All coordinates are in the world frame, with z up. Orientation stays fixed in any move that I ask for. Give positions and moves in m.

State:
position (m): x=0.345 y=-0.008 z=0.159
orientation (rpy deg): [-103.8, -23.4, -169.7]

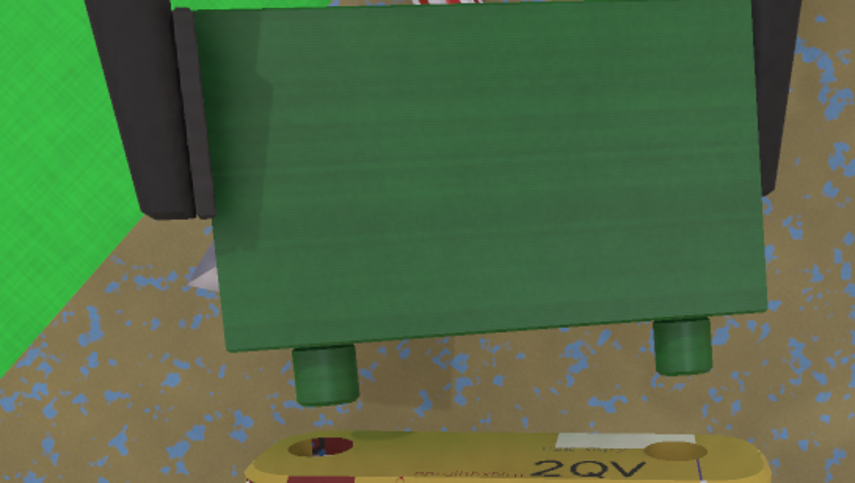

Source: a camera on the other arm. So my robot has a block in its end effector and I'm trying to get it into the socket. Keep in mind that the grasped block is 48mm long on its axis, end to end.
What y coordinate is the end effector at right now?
-0.008
